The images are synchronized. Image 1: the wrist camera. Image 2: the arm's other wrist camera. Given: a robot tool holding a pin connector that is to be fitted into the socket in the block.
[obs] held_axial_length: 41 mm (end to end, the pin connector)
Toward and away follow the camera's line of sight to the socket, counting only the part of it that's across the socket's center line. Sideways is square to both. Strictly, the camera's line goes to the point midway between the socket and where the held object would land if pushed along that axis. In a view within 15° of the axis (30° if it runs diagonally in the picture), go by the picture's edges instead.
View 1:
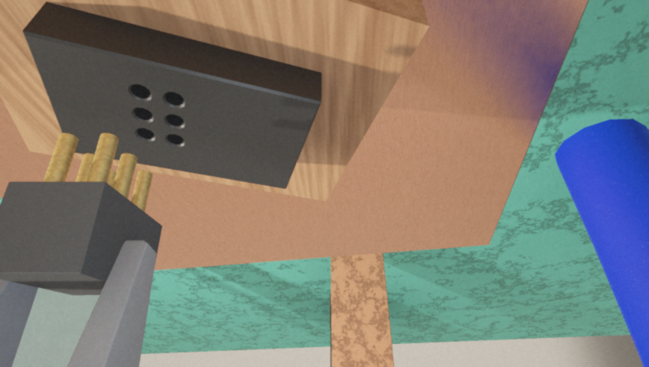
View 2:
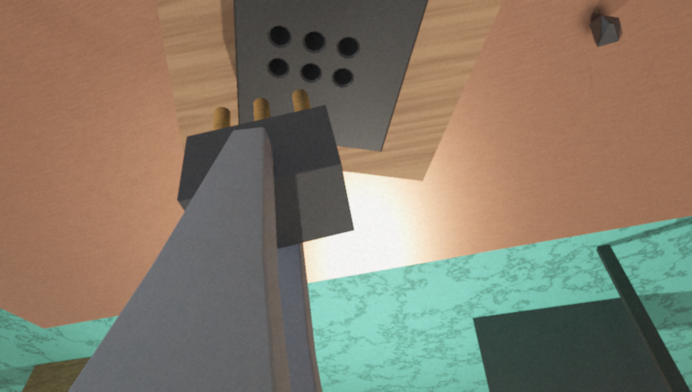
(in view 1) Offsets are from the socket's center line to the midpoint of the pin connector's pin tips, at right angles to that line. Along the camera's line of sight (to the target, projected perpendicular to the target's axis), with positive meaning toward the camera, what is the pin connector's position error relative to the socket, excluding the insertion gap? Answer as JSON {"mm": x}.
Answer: {"mm": 9.4}
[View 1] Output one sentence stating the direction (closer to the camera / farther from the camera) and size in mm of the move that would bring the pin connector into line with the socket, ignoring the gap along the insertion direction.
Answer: Move it 9.4 mm farther from the camera.
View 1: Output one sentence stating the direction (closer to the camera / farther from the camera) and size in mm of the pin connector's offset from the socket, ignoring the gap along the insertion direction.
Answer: The pin connector is 9.4 mm closer to the camera.
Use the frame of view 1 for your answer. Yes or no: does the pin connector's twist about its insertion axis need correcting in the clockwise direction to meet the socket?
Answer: Yes
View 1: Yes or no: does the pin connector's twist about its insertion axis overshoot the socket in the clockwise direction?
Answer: No
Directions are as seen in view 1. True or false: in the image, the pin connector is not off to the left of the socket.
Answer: False
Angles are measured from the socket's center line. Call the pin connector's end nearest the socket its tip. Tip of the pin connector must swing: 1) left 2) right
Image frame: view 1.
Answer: 2
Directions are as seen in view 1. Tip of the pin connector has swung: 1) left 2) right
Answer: 1
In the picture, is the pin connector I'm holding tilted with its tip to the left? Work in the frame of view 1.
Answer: Yes
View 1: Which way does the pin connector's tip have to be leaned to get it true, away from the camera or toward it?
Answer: Away
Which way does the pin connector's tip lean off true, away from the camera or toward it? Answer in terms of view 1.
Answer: Toward
